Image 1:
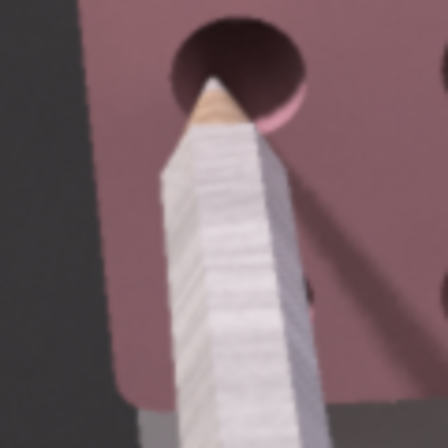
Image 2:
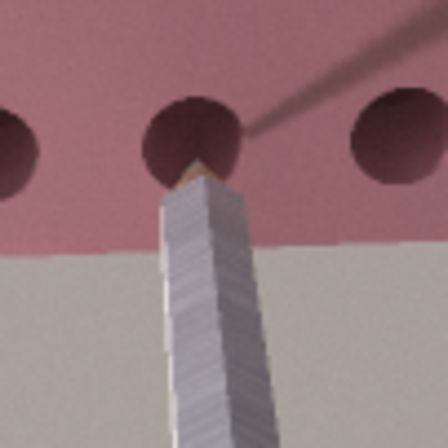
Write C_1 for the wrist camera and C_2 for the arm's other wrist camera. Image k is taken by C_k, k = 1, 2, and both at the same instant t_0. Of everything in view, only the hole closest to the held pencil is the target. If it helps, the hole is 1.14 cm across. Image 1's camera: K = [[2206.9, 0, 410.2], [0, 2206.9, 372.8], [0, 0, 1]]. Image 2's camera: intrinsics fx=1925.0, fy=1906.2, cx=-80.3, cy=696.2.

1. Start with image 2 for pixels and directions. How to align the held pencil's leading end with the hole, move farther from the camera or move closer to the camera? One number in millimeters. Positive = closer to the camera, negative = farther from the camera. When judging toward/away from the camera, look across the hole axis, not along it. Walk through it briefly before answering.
Image 2: leading end at (196, 165), hole at (193, 146)
Image 1: leading end at (213, 84), hole at (238, 78)
Let g be the gap along the axis, d the offset away from image 2's camera, and s the offset to the right in image 2
s ≈ 0.2 mm
In image 2 it looks 2.1 mm out along the axis: 0.4 g + 0.92 d = 2.1
In image 1 it looks -2.2 mm across the axis (right is positive): -0.99 d + 0.1 s = -2.2
Solving: g = 0.1 mm, d = 2.2 mm
So: +2.2
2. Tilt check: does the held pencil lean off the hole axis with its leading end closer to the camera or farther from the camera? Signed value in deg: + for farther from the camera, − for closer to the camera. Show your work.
If it were straight, the held pencil would be seen about 24° from end-on
It's seen about 21° from end-on
Its rear end leans 24 - 21 = 3° closer to the camera, so its leading end points farther from the camera
So: +3
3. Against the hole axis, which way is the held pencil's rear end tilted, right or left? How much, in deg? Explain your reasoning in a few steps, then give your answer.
Leading end at (196, 165)
50 mm back along its center line: (217, 369)
If it were straight, that would be at (215, 391)
The difference has a component of 3.1 px right
At about 11.1 px/mm, that's 3.1 / 11.1 = 0.3 mm
Its rear end leans asin(0.3 / 50) = 0° that way
So: 0 deg
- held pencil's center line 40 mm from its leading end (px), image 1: (244, 349)
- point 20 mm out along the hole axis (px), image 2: (200, 225)
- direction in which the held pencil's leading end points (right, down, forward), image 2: [0.08, -0.60, 0.80]
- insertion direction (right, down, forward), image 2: [0.08, -0.63, 0.77]
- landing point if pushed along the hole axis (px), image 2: (196, 164)
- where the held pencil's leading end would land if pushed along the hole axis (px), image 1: (213, 83)
